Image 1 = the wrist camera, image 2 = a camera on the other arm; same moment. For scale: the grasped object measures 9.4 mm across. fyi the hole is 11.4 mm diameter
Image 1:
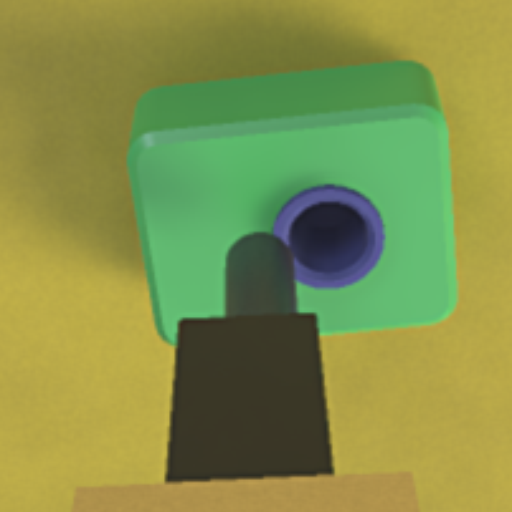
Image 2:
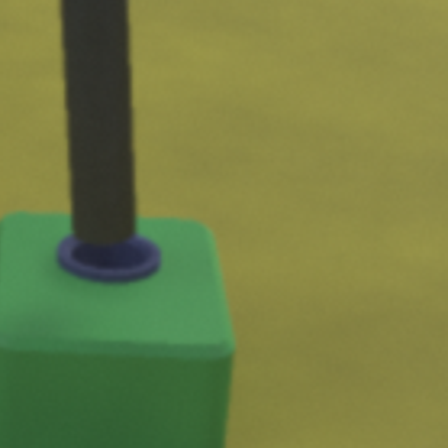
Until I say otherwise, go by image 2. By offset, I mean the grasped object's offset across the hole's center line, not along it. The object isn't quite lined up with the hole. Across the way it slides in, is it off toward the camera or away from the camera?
toward
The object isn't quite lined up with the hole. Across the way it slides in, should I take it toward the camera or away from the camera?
away
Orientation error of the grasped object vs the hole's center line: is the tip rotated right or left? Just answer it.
Right
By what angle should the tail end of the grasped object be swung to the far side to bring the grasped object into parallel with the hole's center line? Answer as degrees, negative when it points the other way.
-1
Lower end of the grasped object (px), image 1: (259, 264)
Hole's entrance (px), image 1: (328, 240)
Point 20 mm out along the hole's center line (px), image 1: (334, 310)
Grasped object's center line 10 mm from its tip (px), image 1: (260, 293)
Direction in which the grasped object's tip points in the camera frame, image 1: [-0.02, -0.44, 0.90]
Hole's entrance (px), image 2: (109, 250)
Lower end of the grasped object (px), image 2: (104, 231)
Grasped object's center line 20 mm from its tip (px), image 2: (98, 99)
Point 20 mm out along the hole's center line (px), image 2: (117, 126)
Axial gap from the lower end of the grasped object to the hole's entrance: 7.6 mm
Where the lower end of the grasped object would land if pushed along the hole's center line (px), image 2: (101, 279)
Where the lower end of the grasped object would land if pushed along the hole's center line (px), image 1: (259, 238)
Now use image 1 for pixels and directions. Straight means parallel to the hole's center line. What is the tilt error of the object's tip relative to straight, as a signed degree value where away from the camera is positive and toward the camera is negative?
+6°
